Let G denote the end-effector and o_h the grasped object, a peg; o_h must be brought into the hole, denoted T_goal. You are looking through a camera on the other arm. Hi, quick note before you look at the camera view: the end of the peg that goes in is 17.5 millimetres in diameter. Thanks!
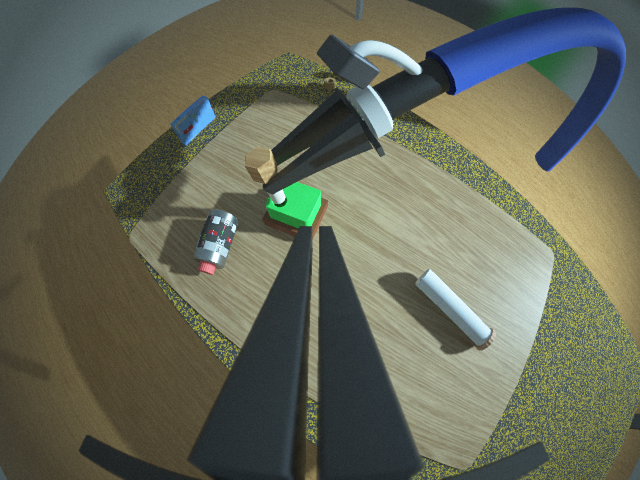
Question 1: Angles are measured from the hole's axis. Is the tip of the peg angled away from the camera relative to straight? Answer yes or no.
no
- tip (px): (278, 198)
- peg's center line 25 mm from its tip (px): (273, 187)
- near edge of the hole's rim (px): (281, 206)
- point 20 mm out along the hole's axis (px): (277, 192)
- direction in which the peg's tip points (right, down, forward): [0.13, 0.37, 0.92]
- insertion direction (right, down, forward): [0.00, 0.35, 0.94]
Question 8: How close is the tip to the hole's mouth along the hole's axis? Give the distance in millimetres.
Hard to tell at this size: probably 0 to 30 mm. A closer look would settle it.
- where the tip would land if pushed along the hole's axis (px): (279, 201)
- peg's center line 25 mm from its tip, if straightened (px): (275, 187)
